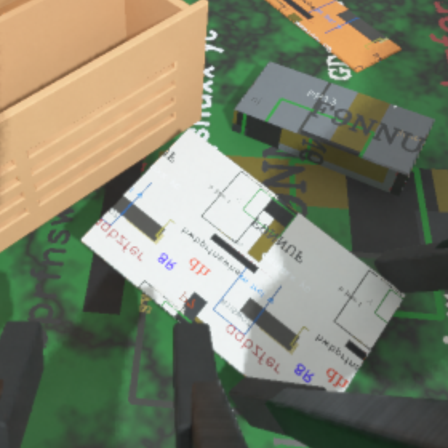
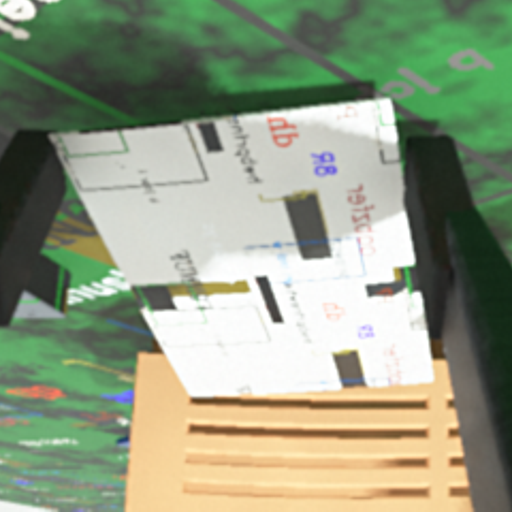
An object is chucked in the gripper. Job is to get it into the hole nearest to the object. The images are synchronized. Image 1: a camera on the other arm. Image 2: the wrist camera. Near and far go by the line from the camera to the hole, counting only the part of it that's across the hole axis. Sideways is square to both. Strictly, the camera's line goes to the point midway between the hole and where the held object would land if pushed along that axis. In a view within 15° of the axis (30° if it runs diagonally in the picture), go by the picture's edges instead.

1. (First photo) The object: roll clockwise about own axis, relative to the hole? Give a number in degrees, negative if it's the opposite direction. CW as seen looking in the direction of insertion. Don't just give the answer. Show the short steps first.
Across its tip, its midline runs from (83, 236) to (186, 131)
Matched to the hole, that would run from (84, 236) to (185, 132)
So it's rolled about 1° anticlockwise
Answer: -1
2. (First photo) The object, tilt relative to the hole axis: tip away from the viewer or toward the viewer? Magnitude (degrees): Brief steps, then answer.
If it were straight, the object would be seen about 60° from end-on
It's seen about 79° from end-on
Its back end leans 79 - 60 = 19° away from the viewer, so its tip points toward the viewer
Answer: 19° toward
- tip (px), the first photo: (137, 181)
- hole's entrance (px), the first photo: (110, 157)
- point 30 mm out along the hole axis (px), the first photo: (173, 212)
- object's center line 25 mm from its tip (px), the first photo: (200, 231)
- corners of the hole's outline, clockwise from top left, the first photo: (39, 199), (174, 113), (174, 118), (40, 204)
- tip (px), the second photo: (309, 389)
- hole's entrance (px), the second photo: (308, 402)
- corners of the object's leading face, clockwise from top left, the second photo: (197, 392), (426, 378), (426, 382), (197, 396)
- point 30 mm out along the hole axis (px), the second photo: (311, 373)
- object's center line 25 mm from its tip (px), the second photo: (288, 331)
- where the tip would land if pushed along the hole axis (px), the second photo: (308, 400)
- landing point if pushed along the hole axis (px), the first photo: (110, 157)
